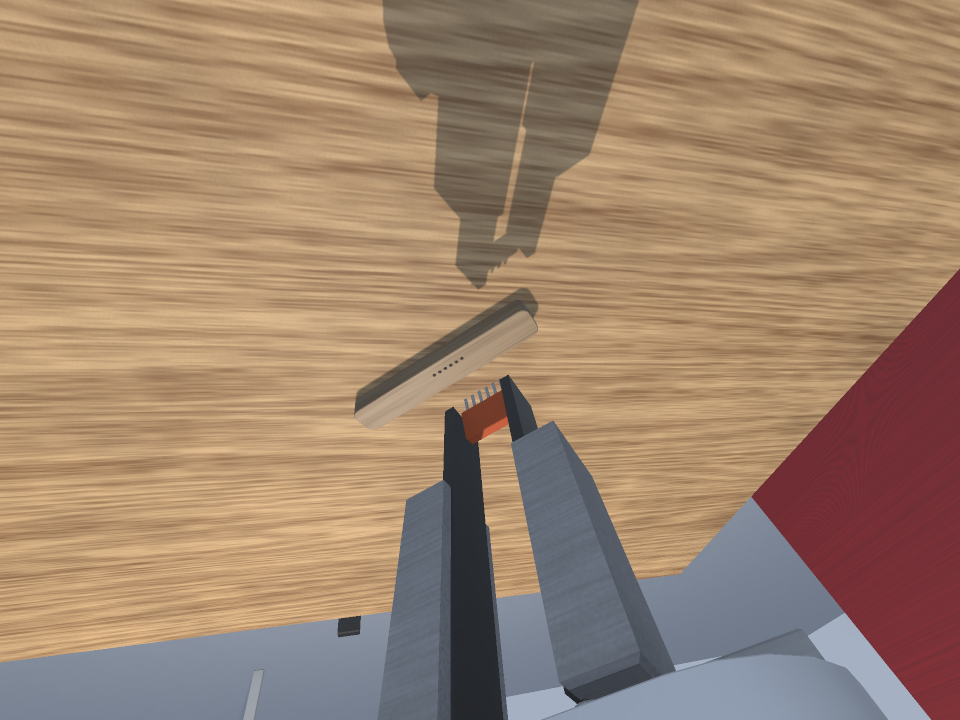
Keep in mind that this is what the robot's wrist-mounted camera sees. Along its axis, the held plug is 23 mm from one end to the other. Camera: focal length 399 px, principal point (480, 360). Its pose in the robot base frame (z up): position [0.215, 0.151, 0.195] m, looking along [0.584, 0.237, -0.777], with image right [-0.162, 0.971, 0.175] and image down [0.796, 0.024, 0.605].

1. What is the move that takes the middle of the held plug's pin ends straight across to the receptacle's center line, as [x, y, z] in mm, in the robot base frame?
[17.3, -8.6, 0.0]

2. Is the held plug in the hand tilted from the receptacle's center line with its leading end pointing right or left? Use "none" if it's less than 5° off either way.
none

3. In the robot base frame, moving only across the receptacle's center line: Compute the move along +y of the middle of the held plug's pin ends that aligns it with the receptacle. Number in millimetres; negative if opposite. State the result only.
-8.6

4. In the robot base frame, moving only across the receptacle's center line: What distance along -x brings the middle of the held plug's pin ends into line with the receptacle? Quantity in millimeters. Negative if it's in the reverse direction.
-17.3

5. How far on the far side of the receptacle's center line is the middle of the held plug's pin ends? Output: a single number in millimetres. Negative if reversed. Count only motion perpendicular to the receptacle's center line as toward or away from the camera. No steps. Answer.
-13.9

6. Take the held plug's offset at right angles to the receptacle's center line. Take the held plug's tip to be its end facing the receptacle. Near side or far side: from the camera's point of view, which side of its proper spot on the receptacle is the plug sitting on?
Near side

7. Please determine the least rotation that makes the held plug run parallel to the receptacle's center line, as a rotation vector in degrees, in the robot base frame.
[0, 0, 0]
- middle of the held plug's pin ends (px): (482, 389)
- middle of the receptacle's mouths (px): (448, 366)
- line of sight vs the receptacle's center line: 39°
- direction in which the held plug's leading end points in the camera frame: [-0.17, -0.60, 0.78]
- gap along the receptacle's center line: 37.6 mm
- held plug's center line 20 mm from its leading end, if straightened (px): (491, 423)
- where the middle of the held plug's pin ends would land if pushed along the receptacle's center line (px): (469, 340)
